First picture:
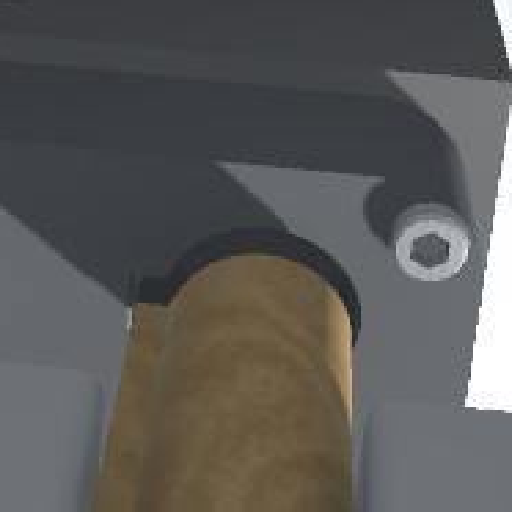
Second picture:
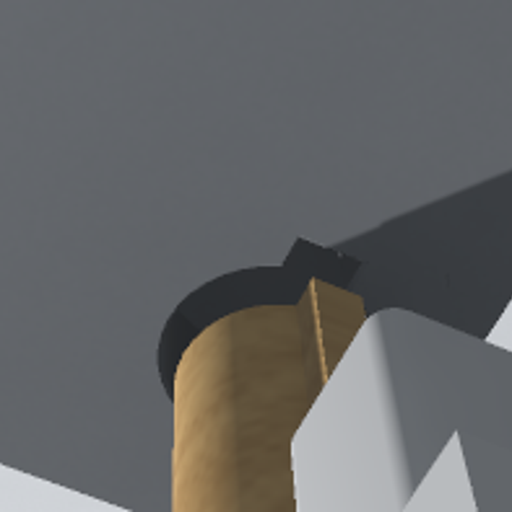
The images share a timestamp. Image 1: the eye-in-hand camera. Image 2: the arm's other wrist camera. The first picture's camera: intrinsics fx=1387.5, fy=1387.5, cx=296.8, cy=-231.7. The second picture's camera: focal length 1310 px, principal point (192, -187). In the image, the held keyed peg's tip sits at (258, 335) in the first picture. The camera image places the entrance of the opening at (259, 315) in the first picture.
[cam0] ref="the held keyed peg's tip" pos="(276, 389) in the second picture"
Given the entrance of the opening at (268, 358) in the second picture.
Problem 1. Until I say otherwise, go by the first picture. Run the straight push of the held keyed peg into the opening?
Yes. It's lined up and straight, so slide it straight in.
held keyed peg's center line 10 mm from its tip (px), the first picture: (251, 416)
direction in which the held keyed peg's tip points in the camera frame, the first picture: [0.03, -0.27, 0.96]
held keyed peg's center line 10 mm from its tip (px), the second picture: (284, 487)
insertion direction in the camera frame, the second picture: [0.00, -0.31, 0.95]
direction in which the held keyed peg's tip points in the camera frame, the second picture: [0.00, -0.31, 0.95]
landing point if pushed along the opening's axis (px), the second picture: (273, 360)
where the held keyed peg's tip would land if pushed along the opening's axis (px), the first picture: (259, 311)
